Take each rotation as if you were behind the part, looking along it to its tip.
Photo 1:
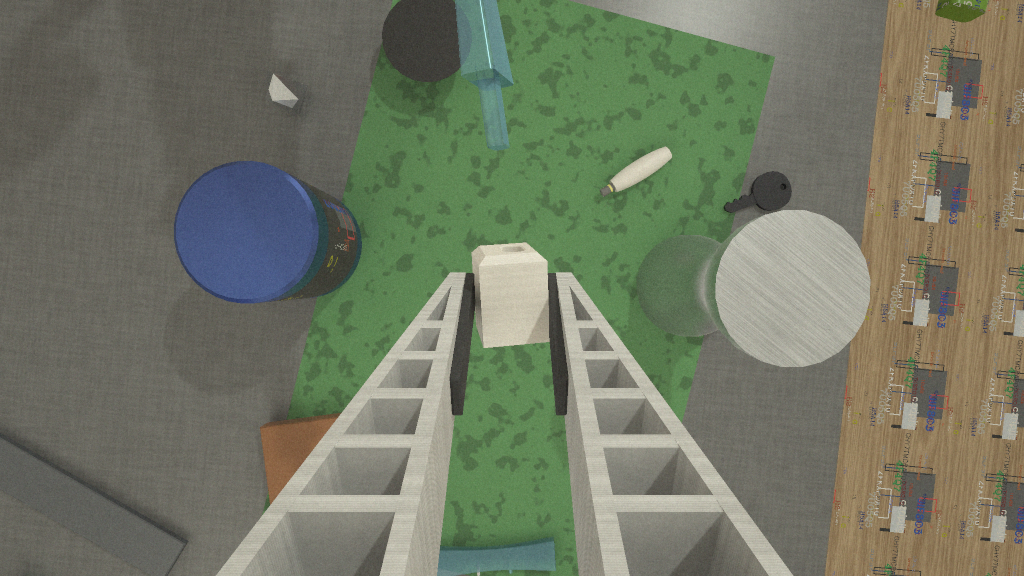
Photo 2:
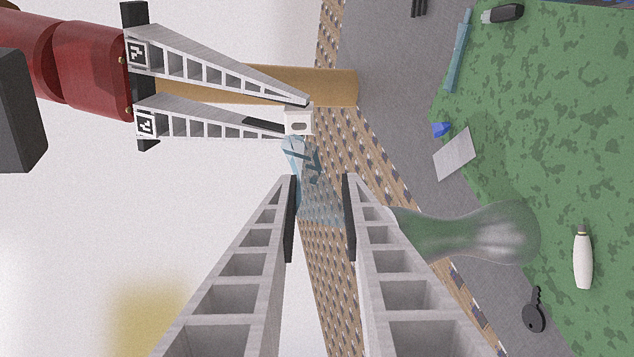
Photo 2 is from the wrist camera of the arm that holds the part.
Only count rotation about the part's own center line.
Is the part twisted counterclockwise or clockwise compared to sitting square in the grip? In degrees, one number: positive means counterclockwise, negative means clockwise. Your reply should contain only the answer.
-22
